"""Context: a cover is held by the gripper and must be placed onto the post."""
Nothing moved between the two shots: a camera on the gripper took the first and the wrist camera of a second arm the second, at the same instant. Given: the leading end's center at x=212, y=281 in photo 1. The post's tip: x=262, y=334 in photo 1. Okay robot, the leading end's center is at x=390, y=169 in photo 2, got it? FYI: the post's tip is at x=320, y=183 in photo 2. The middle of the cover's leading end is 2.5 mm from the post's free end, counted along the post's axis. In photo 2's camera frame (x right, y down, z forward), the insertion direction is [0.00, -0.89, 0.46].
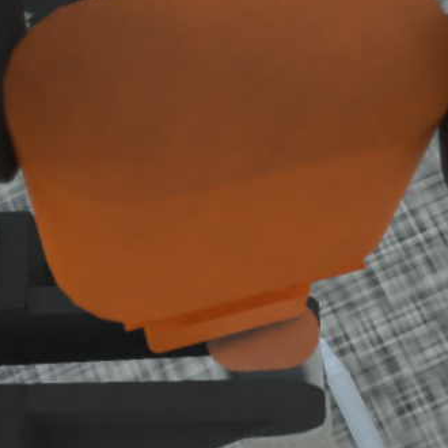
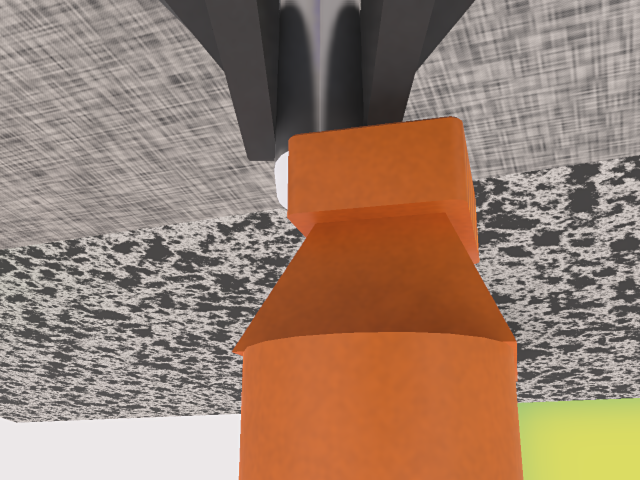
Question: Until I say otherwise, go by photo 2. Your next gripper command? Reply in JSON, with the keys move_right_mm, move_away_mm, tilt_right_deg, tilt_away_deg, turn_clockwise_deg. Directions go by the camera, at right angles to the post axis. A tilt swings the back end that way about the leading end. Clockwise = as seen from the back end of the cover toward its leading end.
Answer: {"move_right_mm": -8.7, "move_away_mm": 6.7, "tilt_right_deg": 1, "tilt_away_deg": -10, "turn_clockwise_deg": 15}
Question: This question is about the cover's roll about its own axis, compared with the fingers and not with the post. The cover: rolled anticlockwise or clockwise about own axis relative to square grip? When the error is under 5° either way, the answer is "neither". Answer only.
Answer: Anticlockwise
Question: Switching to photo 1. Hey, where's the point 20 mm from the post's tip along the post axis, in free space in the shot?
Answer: x=250, y=285
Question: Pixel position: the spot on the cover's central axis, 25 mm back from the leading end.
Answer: x=221, y=207
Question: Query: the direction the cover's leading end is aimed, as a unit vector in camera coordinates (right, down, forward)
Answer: [-0.06, 0.37, 0.93]
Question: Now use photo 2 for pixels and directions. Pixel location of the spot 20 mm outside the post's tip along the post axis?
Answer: x=320, y=332
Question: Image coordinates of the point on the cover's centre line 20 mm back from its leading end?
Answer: x=395, y=340
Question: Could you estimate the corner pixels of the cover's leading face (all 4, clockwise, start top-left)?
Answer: x=285, y=134, x=461, y=113, x=475, y=198, x=339, y=210
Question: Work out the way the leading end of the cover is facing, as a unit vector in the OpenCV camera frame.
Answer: [0.00, -0.95, 0.30]
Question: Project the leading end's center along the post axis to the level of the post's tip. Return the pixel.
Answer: x=389, y=151
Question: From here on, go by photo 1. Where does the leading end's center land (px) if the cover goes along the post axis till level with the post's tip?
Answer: x=214, y=287
